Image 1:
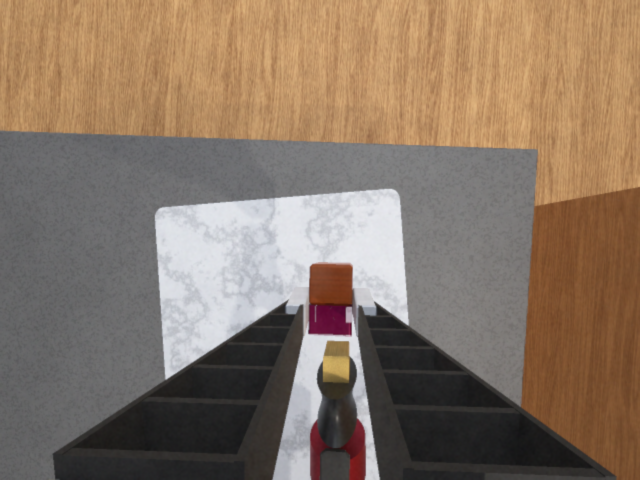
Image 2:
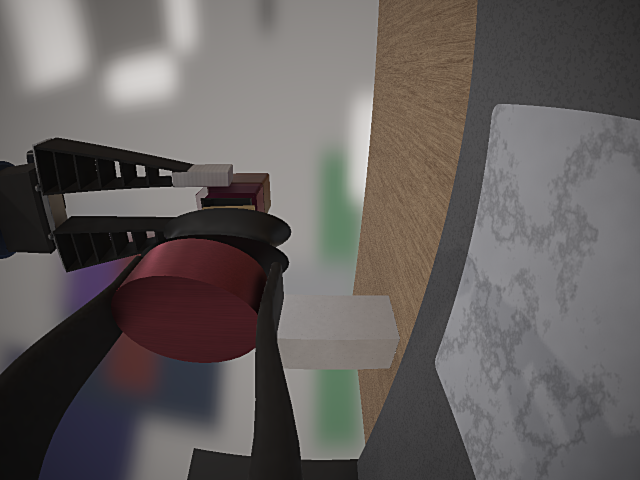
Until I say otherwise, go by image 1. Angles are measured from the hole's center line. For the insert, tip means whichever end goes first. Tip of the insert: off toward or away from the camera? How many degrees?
Toward, 5°
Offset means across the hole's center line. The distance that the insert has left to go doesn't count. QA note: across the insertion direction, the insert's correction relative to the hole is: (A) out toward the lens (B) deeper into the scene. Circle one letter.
A
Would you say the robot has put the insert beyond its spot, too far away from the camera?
Yes
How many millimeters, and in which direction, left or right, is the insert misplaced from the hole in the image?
3 mm, right
